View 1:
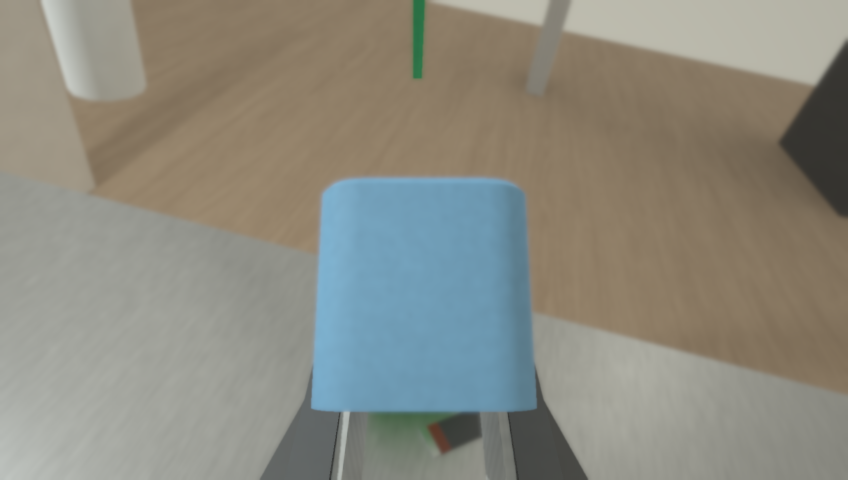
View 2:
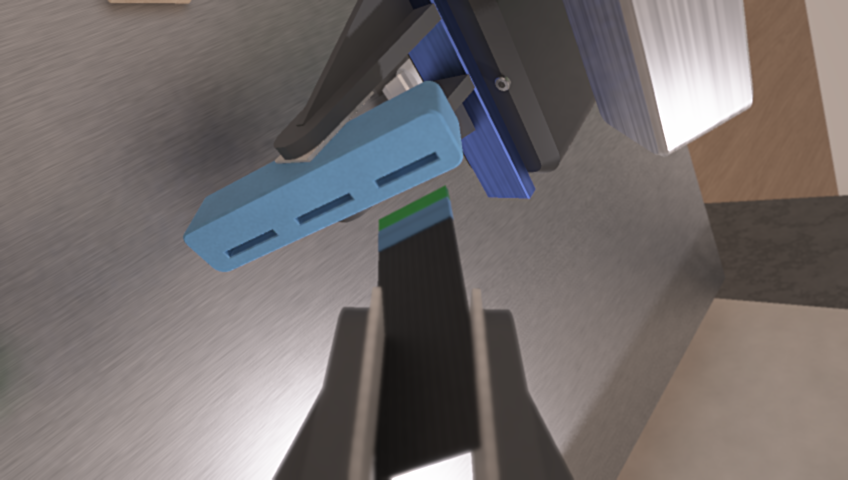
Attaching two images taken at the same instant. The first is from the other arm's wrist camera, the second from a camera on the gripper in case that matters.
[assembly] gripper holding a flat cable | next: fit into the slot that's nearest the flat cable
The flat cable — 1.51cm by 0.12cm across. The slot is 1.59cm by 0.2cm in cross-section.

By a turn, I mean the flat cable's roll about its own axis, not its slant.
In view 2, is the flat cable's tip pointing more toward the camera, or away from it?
Away
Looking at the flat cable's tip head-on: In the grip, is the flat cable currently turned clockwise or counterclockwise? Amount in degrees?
30° clockwise
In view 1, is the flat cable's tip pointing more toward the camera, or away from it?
Toward
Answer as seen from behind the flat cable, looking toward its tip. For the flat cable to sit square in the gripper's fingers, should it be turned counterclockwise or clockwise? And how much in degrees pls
30° clockwise
